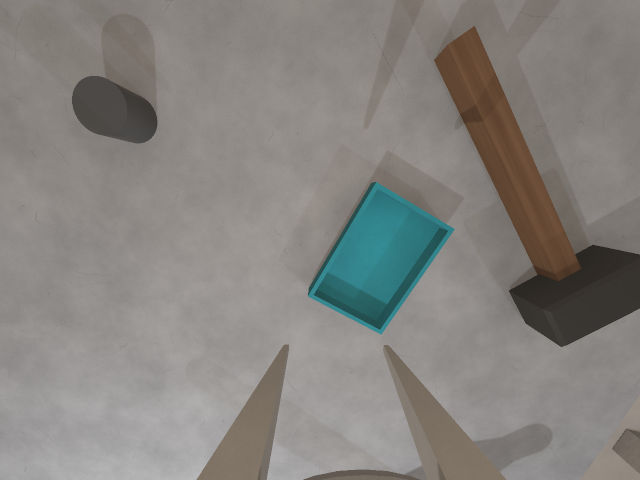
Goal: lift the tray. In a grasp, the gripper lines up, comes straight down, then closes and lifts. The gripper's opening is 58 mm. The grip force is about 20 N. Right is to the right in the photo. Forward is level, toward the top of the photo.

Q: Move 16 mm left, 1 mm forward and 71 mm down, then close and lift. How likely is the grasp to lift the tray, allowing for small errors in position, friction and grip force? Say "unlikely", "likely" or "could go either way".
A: unlikely

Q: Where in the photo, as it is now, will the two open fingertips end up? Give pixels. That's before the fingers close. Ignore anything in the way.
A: [281, 294] and [345, 295]

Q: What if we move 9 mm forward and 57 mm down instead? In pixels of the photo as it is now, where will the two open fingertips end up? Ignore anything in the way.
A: [297, 293] and [366, 294]

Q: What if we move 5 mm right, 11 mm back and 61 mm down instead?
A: [303, 313] and [370, 313]

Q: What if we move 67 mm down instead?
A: [298, 298] and [363, 298]

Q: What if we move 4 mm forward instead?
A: [288, 341] and [383, 342]

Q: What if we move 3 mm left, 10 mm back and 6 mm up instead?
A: [283, 368] and [379, 368]

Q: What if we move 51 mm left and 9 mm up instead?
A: [198, 357] and [299, 357]

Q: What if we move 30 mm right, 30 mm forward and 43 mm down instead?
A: [333, 276] and [409, 276]

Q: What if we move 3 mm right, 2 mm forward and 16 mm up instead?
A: [289, 362] and [395, 362]
